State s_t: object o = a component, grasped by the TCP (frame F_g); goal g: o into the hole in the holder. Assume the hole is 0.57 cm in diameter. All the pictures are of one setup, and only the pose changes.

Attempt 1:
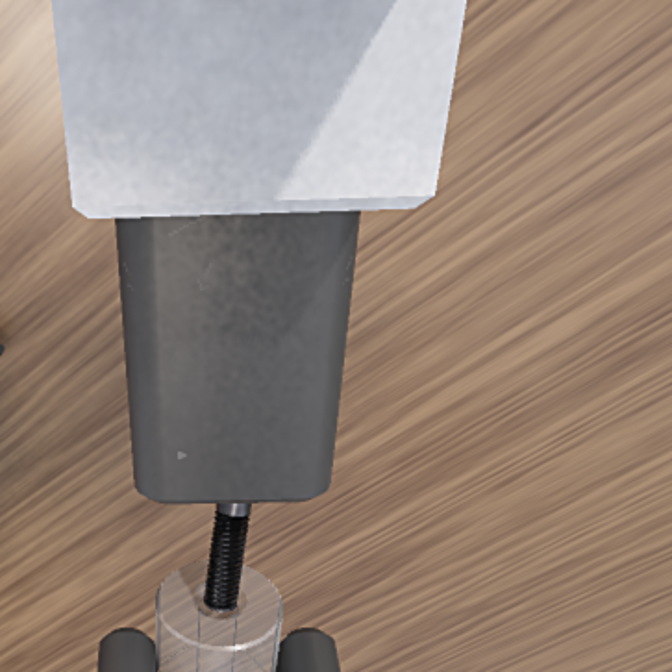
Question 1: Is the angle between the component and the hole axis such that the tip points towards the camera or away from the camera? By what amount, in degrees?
towards, 17°
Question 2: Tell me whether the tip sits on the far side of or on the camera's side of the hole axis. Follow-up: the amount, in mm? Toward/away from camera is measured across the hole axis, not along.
camera's side, 1.9 mm
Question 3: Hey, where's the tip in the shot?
[219, 604]
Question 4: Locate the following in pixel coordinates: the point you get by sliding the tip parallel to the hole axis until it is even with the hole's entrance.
[219, 608]

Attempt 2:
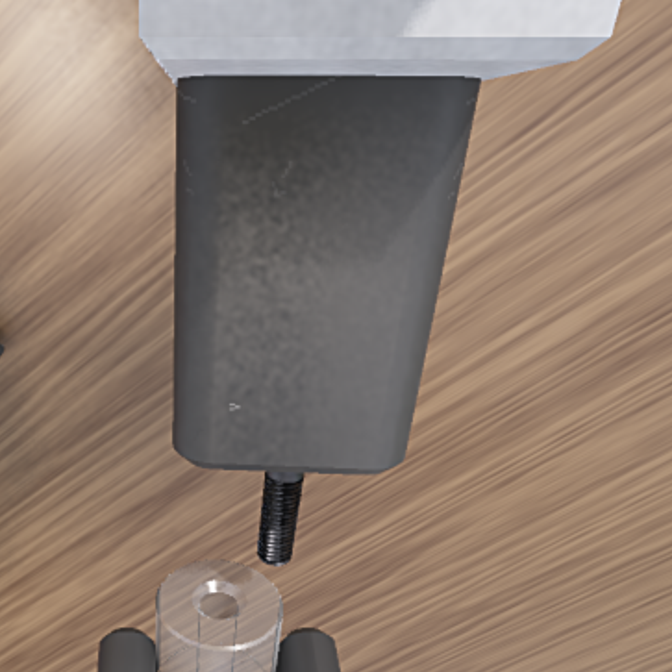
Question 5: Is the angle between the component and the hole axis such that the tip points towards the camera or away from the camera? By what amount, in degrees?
away, 4°
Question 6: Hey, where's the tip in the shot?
[274, 554]
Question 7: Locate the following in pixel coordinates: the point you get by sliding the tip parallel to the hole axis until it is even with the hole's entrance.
[268, 600]

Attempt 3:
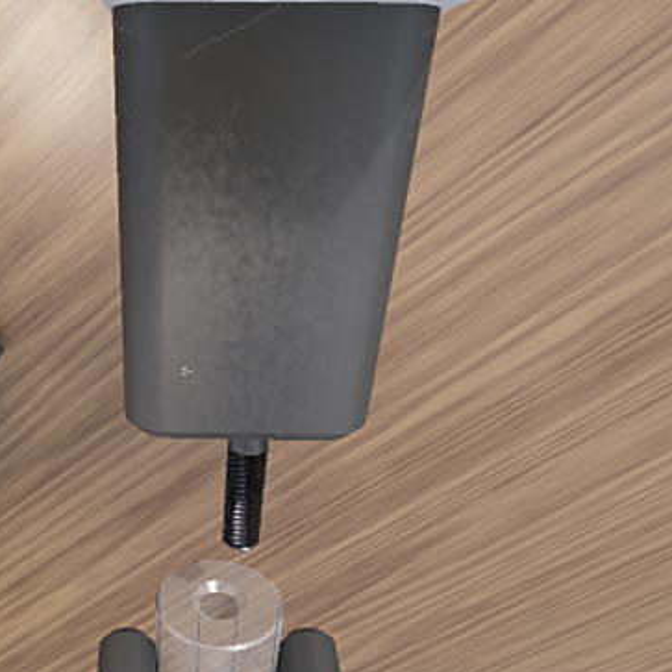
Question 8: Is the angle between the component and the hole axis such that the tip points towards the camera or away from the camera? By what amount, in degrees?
0°
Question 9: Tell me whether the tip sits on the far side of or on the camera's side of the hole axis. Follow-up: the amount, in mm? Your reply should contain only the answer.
camera's side, 2.7 mm
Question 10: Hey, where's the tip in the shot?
[240, 539]
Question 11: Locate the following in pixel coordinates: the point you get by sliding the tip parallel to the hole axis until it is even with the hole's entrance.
[234, 614]

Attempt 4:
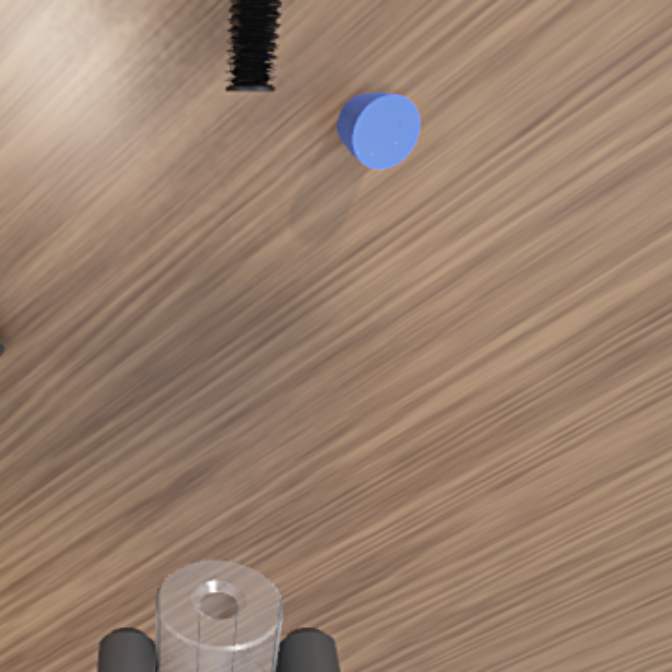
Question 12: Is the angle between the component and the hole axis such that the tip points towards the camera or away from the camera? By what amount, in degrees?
0°
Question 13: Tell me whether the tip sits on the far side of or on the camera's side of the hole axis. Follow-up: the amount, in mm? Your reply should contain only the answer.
0.0 mm
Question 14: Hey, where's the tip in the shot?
[250, 91]
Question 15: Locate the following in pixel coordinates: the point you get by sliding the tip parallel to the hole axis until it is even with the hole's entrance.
[219, 599]

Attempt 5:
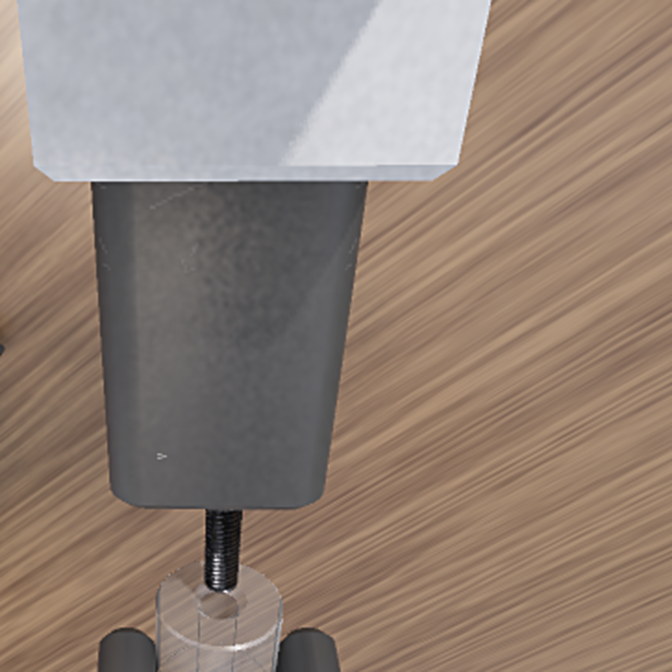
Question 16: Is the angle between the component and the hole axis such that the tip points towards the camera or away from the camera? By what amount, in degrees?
away, 1°
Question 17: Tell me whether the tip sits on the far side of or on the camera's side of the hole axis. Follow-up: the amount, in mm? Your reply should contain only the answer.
far side, 0.2 mm
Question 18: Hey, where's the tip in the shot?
[220, 582]
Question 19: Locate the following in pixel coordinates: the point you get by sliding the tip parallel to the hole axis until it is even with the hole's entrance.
[219, 598]

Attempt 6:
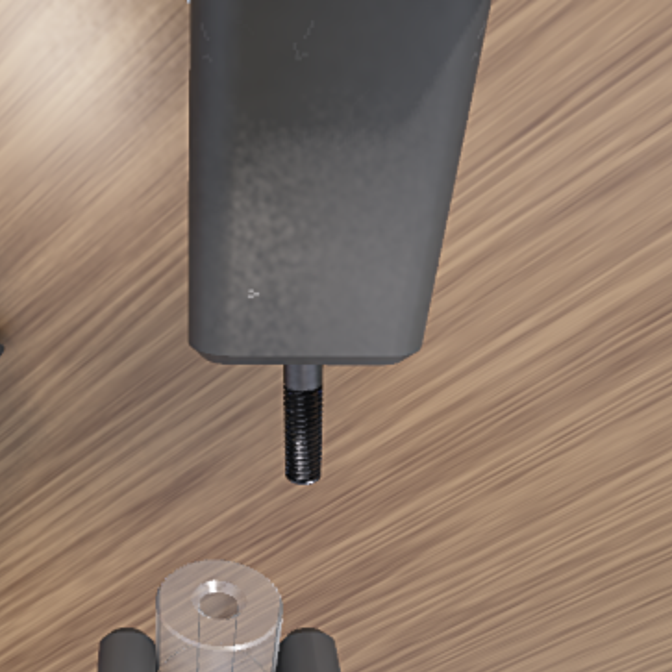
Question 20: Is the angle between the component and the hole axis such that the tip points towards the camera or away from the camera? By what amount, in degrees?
away, 4°
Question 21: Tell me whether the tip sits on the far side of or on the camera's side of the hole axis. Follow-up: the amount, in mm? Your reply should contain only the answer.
far side, 5.7 mm
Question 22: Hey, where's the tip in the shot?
[303, 475]
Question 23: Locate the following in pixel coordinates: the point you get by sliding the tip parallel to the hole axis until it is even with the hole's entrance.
[289, 582]

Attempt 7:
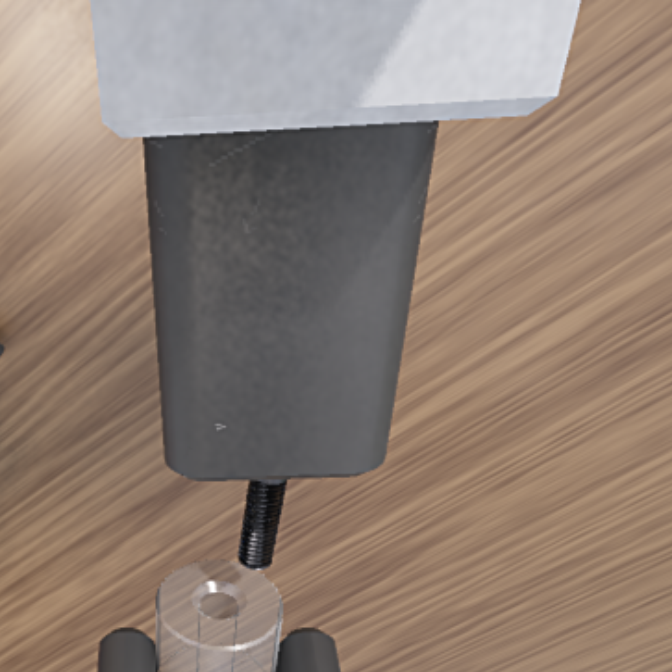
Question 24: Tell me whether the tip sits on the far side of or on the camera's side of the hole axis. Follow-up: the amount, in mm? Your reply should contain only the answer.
far side, 0.9 mm
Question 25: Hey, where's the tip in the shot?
[254, 559]
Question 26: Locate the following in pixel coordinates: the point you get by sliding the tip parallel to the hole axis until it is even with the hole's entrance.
[250, 598]

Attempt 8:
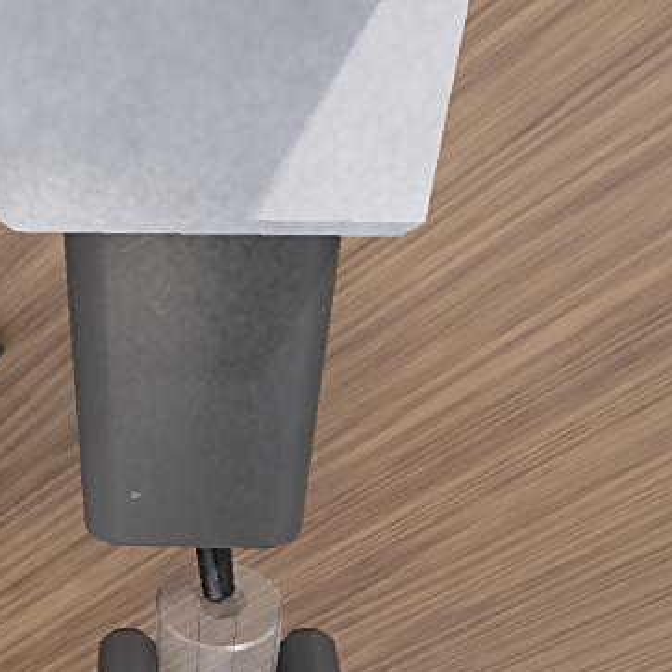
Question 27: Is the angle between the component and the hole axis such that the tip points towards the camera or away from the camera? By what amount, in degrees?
away, 10°
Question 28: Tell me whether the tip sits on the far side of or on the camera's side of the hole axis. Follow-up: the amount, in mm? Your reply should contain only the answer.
far side, 1.2 mm
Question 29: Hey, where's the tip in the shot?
[218, 590]
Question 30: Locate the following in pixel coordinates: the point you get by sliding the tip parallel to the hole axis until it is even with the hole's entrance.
[218, 593]
